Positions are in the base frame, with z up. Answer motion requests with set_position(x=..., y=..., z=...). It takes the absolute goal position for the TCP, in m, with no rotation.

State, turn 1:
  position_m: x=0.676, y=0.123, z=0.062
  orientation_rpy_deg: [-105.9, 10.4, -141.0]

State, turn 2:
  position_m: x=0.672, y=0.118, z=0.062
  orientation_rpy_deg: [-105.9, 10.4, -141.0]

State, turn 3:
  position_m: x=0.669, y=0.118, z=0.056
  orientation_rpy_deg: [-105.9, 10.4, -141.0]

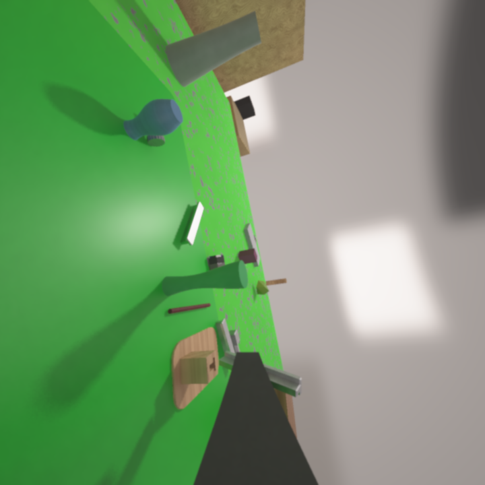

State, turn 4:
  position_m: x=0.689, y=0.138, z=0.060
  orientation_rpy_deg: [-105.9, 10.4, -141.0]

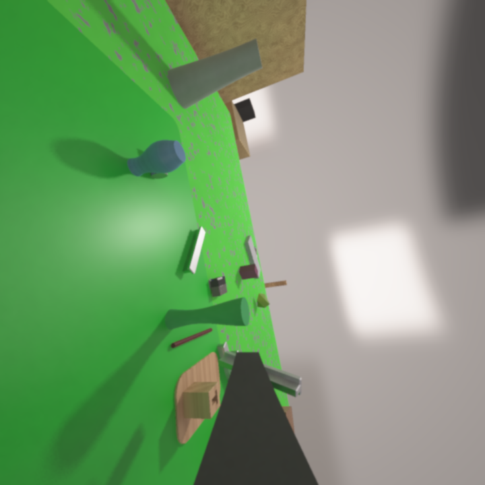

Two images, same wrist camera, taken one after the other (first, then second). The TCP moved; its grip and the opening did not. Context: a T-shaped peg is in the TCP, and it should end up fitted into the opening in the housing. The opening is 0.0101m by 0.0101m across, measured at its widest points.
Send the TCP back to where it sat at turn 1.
set_position(x=0.676, y=0.123, z=0.062)

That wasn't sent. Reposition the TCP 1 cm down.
set_position(x=0.689, y=0.138, z=0.050)
